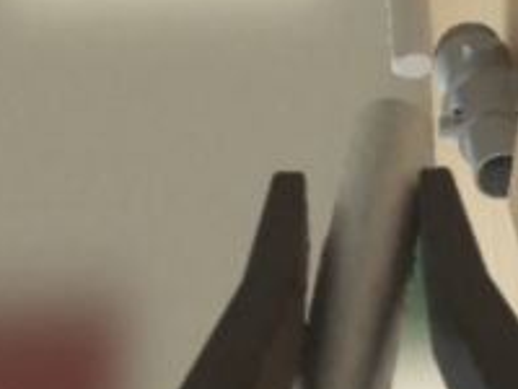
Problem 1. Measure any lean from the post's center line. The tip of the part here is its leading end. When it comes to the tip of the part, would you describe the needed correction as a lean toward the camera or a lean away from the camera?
Toward

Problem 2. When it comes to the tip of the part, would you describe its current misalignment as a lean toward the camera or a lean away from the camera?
Away

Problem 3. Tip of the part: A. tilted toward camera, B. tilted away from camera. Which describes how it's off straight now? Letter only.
B

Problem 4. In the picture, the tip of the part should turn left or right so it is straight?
left

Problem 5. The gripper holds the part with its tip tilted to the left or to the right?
The tip is tilted to the right.

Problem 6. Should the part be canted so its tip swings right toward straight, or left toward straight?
Left

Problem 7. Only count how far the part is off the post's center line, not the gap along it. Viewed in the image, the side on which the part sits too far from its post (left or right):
Left

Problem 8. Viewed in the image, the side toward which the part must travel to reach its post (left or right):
Right
